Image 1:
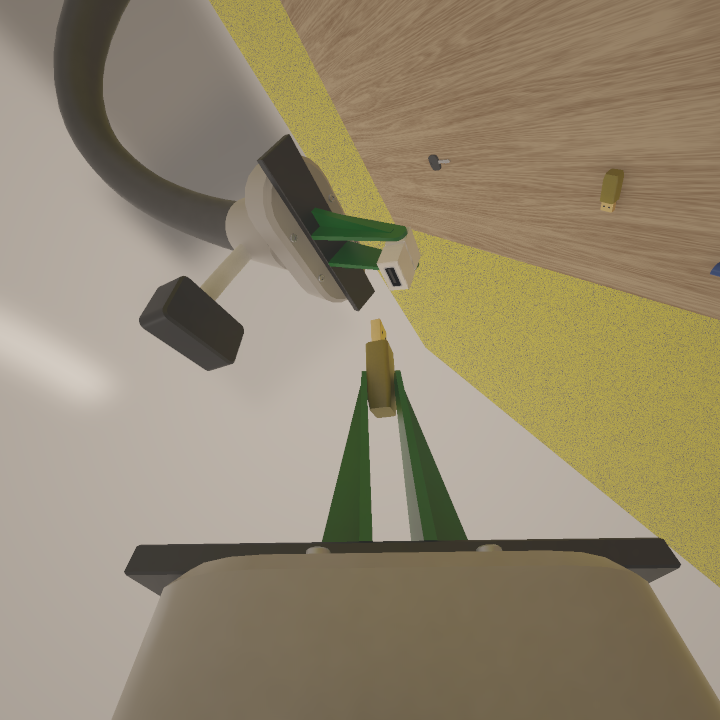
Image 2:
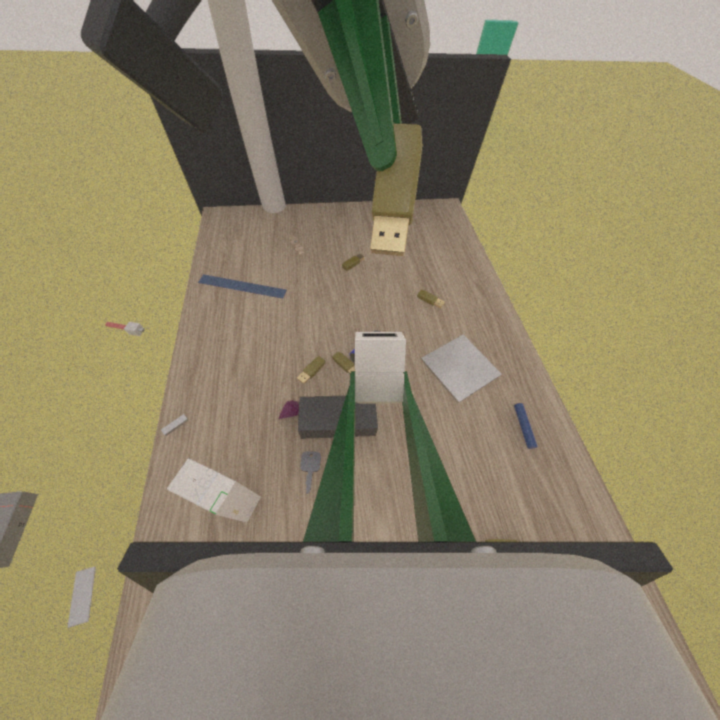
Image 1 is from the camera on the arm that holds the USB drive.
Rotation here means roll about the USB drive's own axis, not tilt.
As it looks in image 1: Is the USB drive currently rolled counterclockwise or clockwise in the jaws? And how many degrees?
Counterclockwise, 17 degrees
